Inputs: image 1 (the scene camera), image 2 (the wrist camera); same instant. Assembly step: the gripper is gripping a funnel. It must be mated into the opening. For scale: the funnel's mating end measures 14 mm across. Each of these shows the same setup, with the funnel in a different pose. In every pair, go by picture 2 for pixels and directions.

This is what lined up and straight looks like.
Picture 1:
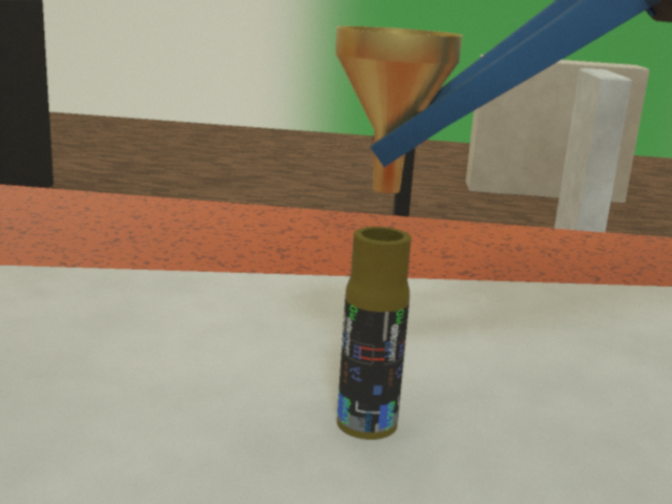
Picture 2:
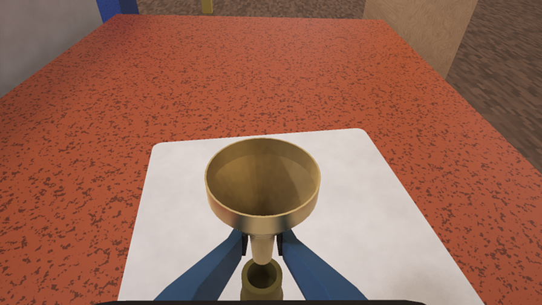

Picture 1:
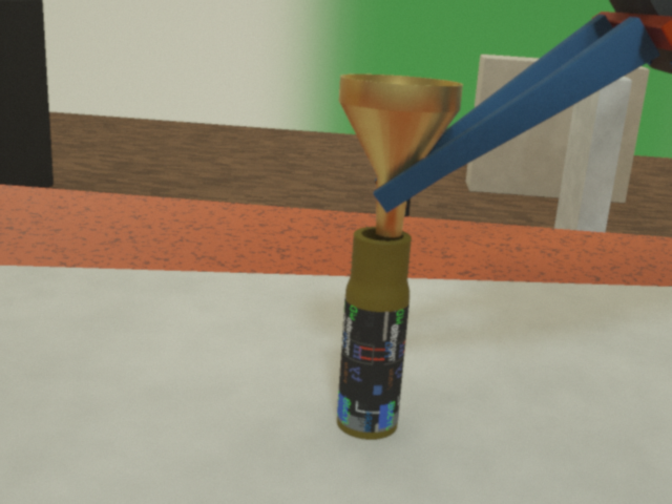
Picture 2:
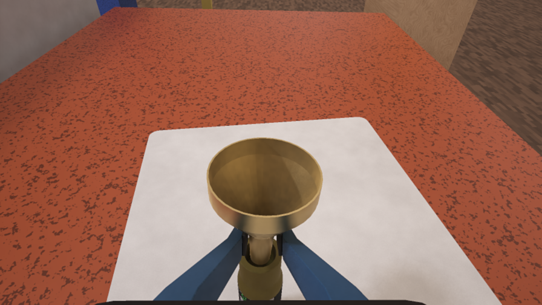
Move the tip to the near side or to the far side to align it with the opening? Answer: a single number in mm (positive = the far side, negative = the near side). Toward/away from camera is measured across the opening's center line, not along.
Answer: 3
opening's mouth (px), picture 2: [260, 252]

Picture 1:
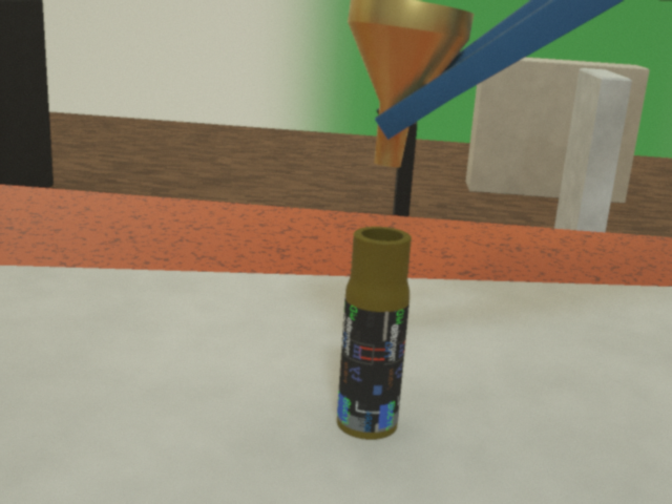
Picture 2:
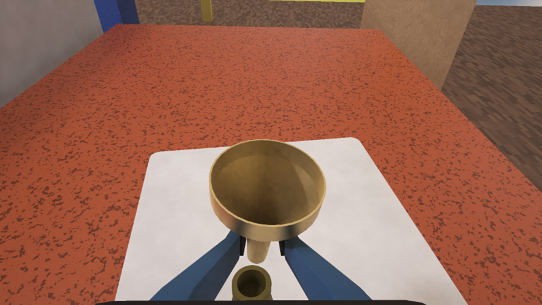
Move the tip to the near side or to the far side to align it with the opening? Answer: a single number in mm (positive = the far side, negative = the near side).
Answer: 0
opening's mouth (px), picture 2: [251, 282]
